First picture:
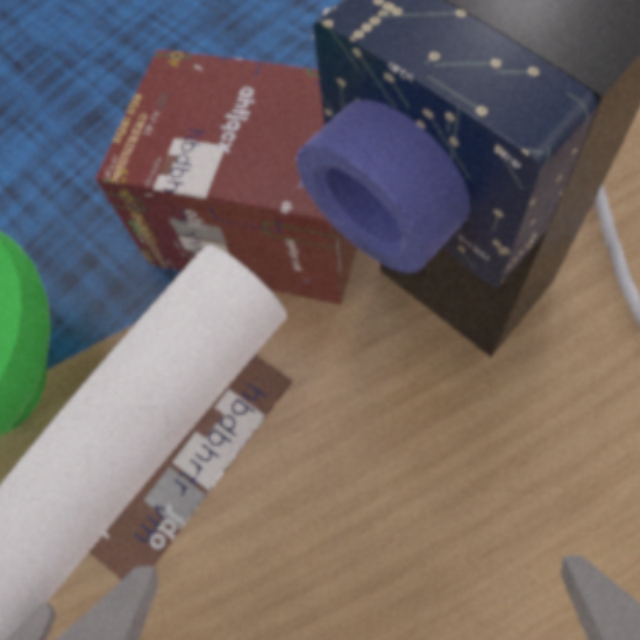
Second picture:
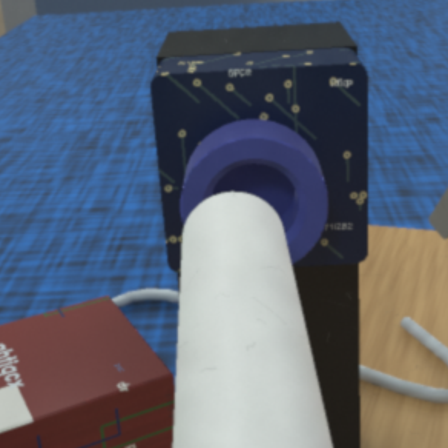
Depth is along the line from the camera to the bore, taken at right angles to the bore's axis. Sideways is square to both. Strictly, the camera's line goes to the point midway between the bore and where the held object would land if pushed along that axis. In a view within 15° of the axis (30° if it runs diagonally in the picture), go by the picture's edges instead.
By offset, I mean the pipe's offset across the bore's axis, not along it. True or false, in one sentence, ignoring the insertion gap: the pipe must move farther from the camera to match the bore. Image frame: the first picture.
True, it must move farther from the camera.

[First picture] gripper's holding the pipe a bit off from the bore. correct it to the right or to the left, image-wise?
to the right

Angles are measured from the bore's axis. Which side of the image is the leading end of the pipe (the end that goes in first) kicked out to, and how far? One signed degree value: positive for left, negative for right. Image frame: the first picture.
3°

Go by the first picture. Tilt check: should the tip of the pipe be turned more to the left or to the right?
right
